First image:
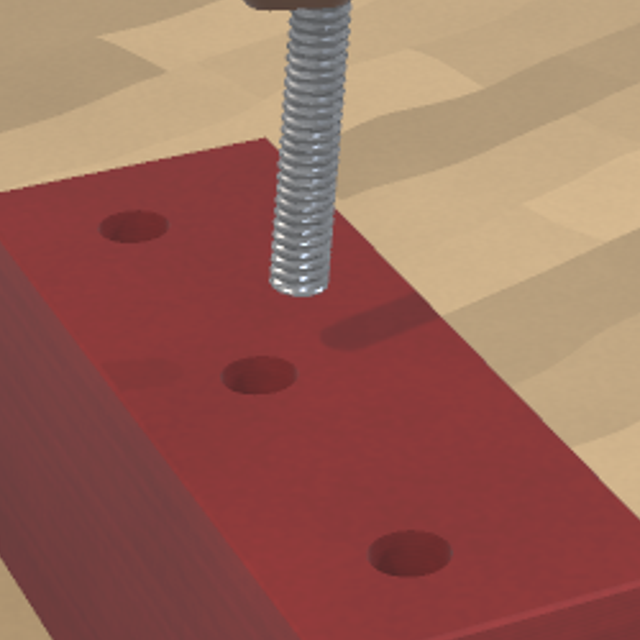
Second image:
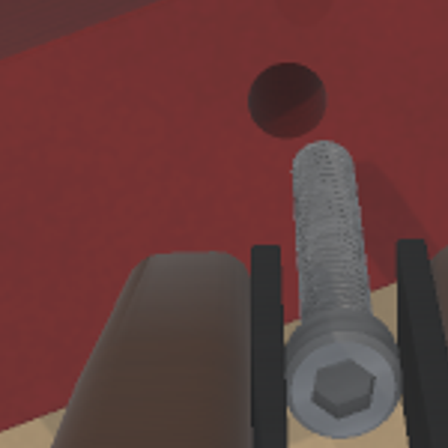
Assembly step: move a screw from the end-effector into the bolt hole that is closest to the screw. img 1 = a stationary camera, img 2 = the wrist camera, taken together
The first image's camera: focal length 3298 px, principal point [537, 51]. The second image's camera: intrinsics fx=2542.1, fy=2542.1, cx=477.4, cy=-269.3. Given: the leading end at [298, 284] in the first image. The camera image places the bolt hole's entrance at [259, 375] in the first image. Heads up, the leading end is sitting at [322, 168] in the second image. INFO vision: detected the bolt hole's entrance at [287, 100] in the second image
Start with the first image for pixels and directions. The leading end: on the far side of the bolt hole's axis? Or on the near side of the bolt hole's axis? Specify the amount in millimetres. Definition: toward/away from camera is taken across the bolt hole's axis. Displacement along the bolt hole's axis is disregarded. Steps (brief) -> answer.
The first image: leading end at [298, 284], bolt hole at [259, 375]
The second image: leading end at [322, 168], bolt hole at [287, 100]
Let g be the gap along the axis, d the offset away from the first image's camera, and s the offset to the right in the first image
s ≈ 2.8 mm
In the first image it looks 5.8 mm out along the axis: 0.87 g + 0.49 d = 5.8
In the second image it looks 2.0 mm across the axis (right is positive): 1.0 d - 0.07 s = 2.0
Solving: g = 5.4 mm, d = 2.2 mm
=> Far side, 2.2 mm

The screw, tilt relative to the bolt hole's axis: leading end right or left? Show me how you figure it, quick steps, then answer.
Leading end at [298, 284]
10 mm back along its center line: [309, 144]
If it were straight, that would be at [293, 145]
The difference has a component of 16.1 px right
At about 15.69 px/mm, that's 16.1 / 15.69 = 1.0 mm
Its rear end leans asin(1.0 / 10) = 6° that way, so its leading end points left
=> Left

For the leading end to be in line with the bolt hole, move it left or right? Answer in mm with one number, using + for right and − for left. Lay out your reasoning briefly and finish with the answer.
Leading end at [298, 284], bolt hole at [259, 375]
Gap along the axis ≈ 5.4 mm
Pushed straight in, it lands at [301, 357]
Its miss has a component of 42.5 px right
Scale that way ≈ 15.33 px/mm
Offset = 42.5 / 15.33 = 2.8 mm
=> -2.8

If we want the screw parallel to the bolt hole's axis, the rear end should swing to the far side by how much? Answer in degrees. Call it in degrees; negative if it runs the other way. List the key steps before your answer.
Leading end at [298, 284]
10 mm back along its center line: [309, 144]
If it were straight, that would be at [293, 145]
The difference has a component of 0.7 px to the far side
At about 6.75 px/mm, that's 0.7 / 6.75 = 0.1 mm
Its rear end leans asin(0.1 / 10) = 1° that way, so its leading end points to the near side
=> -1
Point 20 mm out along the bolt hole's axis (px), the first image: [247, 96]
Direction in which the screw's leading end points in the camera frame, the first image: [-0.10, 0.92, 0.39]
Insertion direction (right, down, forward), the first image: [0.00, 0.91, 0.41]
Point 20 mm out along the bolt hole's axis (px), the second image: [293, 201]
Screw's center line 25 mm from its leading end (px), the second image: [340, 361]
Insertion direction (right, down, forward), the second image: [-0.09, -0.14, 0.99]
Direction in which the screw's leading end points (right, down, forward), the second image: [-0.10, -0.24, 0.96]
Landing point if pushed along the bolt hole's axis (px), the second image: [320, 142]

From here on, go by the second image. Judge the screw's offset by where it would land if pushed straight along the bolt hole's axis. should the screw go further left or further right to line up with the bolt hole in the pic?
further left

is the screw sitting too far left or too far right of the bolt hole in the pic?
too far right
